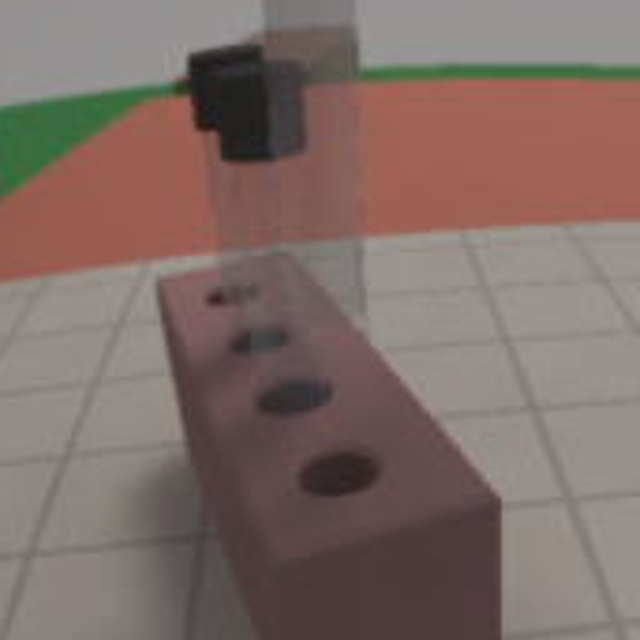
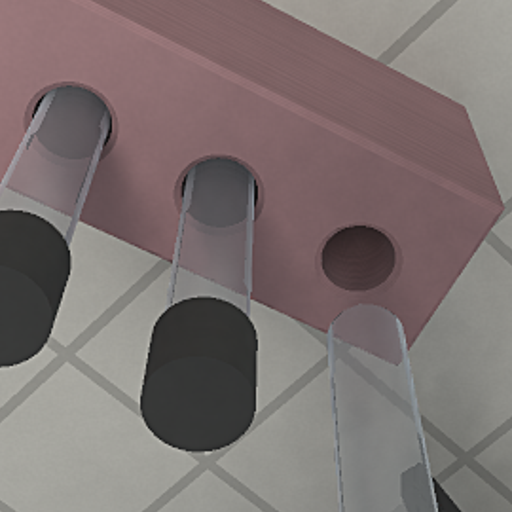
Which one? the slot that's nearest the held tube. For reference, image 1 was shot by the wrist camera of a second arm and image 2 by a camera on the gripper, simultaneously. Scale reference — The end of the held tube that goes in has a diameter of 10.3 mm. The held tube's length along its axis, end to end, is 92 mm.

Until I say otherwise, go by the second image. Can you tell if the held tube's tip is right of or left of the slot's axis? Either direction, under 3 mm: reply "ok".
ok

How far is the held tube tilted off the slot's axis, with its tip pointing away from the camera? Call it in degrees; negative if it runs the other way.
2

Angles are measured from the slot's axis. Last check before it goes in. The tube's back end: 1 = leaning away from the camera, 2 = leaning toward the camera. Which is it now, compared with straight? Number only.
2

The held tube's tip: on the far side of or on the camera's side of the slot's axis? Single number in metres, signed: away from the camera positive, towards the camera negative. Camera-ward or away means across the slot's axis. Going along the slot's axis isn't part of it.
-0.0016

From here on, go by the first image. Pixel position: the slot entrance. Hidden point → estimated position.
(337, 468)

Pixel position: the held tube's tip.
(325, 312)

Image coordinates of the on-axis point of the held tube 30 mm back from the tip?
(312, 77)

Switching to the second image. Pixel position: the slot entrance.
(358, 262)

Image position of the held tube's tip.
(365, 334)

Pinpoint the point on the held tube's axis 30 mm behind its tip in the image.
(383, 474)

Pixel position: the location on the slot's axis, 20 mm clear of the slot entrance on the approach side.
(368, 333)

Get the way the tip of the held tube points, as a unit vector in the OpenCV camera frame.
[-0.03, -0.37, 0.93]

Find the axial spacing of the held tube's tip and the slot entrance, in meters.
0.0226 m

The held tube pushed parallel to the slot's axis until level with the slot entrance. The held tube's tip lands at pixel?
(354, 253)

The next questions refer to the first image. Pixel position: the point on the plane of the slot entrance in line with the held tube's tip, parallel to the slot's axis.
(341, 461)

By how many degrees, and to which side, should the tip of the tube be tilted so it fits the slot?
2° to the right

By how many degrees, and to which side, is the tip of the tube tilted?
2° to the left
